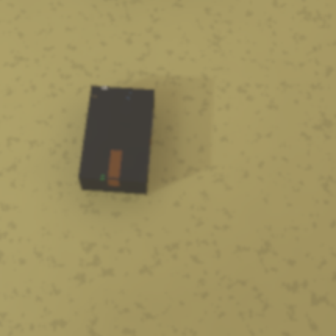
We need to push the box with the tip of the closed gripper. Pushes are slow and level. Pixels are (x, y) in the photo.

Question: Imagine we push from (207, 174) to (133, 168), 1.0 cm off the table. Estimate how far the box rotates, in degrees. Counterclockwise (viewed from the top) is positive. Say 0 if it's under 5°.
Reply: -24
